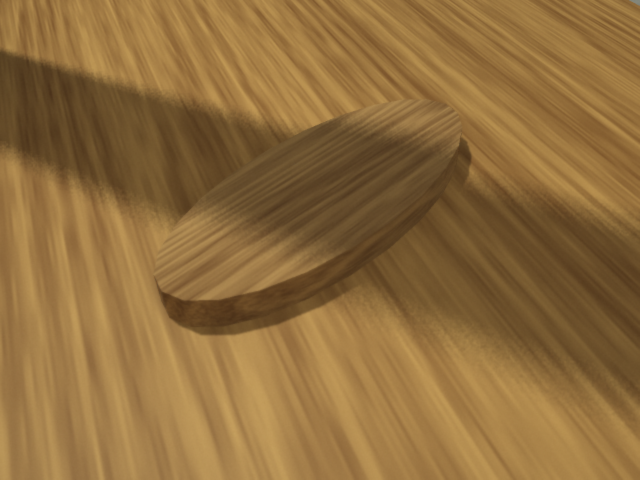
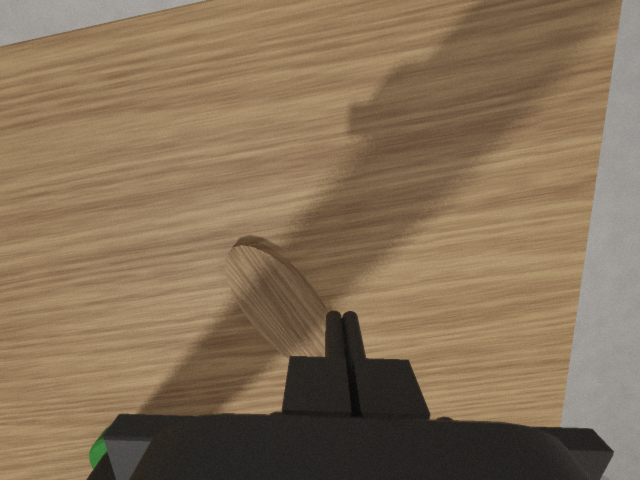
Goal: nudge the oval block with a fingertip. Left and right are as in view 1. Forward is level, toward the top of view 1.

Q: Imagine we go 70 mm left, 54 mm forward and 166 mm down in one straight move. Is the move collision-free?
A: No
